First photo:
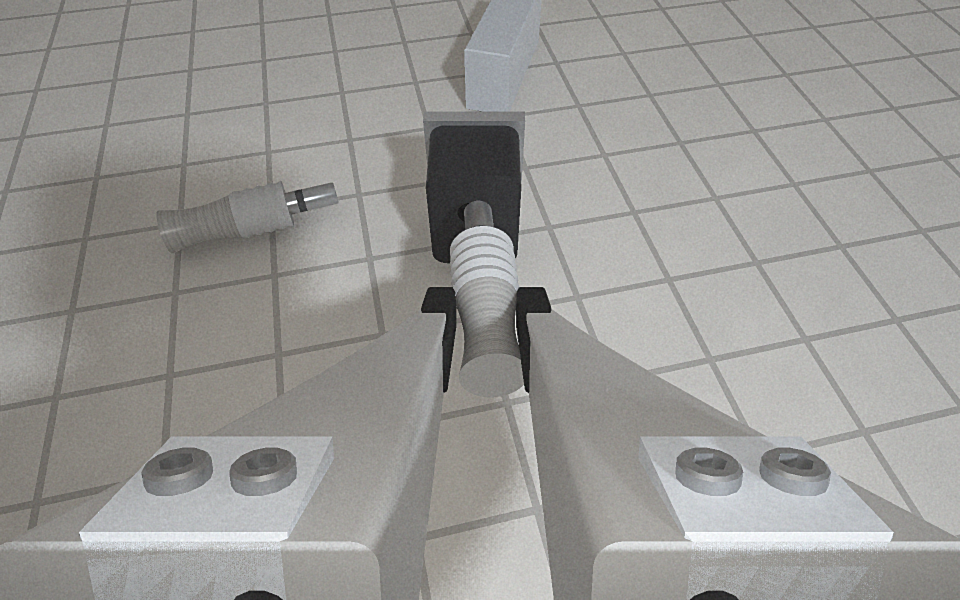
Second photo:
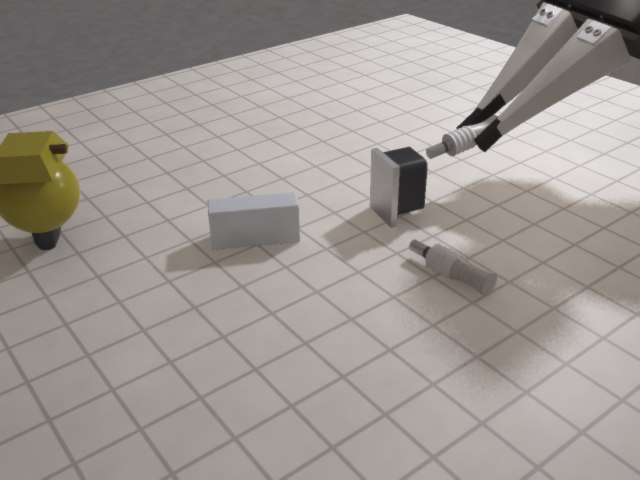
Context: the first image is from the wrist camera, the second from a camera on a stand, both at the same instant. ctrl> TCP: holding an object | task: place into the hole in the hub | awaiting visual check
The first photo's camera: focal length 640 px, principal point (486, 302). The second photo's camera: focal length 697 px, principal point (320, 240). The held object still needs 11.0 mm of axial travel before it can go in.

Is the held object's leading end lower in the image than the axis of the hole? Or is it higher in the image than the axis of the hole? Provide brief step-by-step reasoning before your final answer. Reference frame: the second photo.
Tip at (428, 153), hole at (416, 172)
Gap along the axis ≈ 11.0 mm
Pushed straight in, it lands at (415, 156)
Its miss has a component of 15.5 px up in the image
Scale that way ≈ 1.37 px/mm
Offset = 15.5 / 1.37 = 11.3 mm
Answer: Higher
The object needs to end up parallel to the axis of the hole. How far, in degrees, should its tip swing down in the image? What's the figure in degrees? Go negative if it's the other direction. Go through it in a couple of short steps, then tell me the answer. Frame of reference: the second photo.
Tip at (428, 153)
30 mm back along its center line: (461, 139)
If it were straight, that would be at (463, 146)
The difference has a component of 6.4 px up in the image
At about 1.34 px/mm, that's 6.4 / 1.34 = 4.8 mm
Its tail end leans asin(4.8 / 30) = 9° that way, so its tip points down in the image
Answer: -9
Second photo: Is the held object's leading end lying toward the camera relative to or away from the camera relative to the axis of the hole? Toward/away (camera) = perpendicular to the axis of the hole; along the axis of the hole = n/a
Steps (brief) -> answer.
The second photo: tip at (428, 153), hole at (416, 172)
The first photo: tip at (477, 211), hole at (472, 213)
Let g be the gap along the axis, d the offset away from the second photo's camera, and s the offset downward in the second photo
s ≈ -11.3 mm
In the second photo it looks 11.9 mm out along the axis: 0.88 g - 0.47 d - 0.01 s = 11.9
In the first photo it looks 1.7 mm across the axis (right is positive): 0.87 d - 0.49 s = 1.7
Solving: g = 11.0 mm, d = -4.4 mm
Answer: Toward
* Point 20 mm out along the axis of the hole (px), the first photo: (471, 260)
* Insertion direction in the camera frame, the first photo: [0.00, -0.80, 0.60]
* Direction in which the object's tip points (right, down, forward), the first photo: [-0.07, -0.71, 0.70]
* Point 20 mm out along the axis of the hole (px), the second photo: (439, 167)
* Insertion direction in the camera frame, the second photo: [-0.91, 0.24, -0.33]
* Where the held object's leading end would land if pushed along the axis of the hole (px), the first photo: (478, 185)
